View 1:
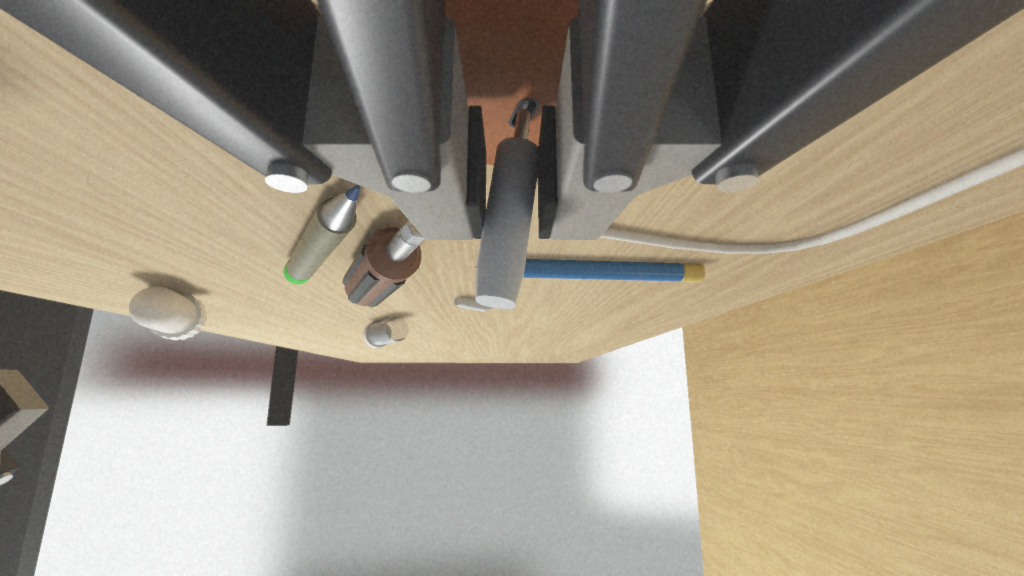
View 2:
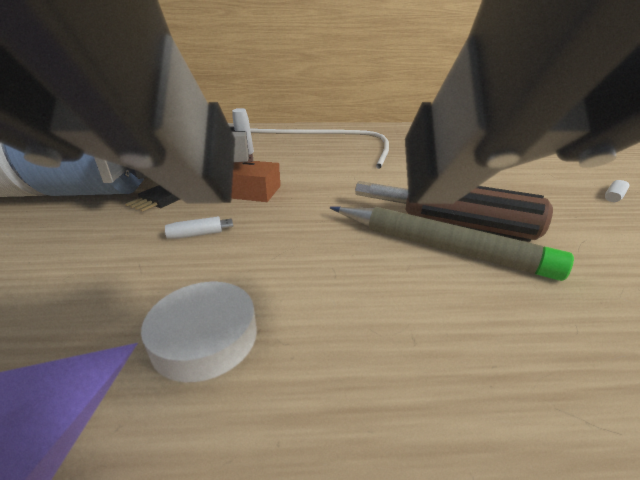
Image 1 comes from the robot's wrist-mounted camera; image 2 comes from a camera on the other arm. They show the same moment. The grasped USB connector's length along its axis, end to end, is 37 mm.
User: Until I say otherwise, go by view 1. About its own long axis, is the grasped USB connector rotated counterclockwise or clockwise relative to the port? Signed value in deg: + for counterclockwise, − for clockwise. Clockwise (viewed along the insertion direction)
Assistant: +17
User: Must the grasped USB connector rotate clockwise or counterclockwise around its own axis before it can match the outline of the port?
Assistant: clockwise
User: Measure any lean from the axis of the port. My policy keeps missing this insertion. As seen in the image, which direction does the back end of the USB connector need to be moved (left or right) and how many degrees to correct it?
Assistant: Right, 8 degrees
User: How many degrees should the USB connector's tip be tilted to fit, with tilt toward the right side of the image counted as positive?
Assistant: -8°
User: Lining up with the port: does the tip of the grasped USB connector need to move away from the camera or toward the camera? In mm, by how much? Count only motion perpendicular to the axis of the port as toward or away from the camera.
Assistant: 0 mm
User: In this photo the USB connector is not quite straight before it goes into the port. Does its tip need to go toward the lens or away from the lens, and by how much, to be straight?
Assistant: Toward the lens, 3°
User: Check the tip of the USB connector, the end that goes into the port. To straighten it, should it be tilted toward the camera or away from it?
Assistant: Toward the camera
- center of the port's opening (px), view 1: (523, 113)
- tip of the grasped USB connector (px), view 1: (523, 121)
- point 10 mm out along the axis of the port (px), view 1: (523, 159)
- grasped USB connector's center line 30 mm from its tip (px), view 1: (501, 265)
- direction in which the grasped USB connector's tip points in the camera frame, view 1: [0.14, -0.95, 0.27]
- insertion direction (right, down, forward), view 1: [0.00, -0.97, 0.23]
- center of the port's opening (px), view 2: (248, 163)
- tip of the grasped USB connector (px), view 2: (248, 161)
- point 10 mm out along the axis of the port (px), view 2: (247, 150)
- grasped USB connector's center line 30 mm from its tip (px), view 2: (240, 120)
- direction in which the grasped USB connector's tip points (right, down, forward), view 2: [0.02, 0.76, 0.65]
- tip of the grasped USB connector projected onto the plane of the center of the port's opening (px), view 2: (248, 163)
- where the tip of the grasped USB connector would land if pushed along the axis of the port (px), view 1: (523, 113)
